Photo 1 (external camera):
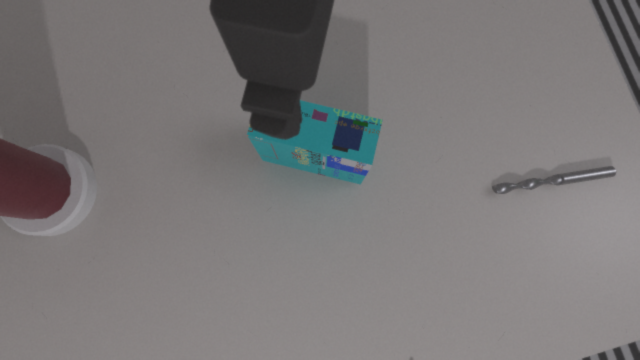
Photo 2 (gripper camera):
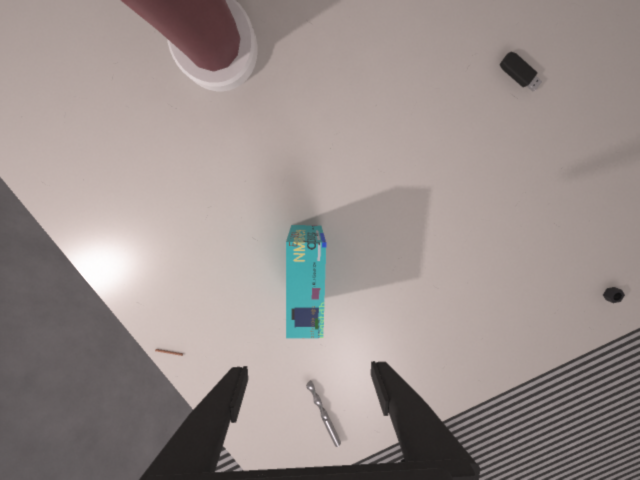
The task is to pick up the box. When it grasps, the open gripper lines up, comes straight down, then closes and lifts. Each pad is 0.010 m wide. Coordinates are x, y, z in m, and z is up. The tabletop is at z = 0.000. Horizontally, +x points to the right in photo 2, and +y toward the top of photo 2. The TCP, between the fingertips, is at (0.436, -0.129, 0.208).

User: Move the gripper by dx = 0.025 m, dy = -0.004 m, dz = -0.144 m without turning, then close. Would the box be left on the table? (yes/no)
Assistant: yes

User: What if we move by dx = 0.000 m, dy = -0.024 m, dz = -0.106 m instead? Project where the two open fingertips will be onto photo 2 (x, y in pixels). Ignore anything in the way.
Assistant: (272, 317) and (345, 315)

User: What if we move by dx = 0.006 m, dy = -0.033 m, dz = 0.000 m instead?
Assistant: (260, 418) and (377, 413)
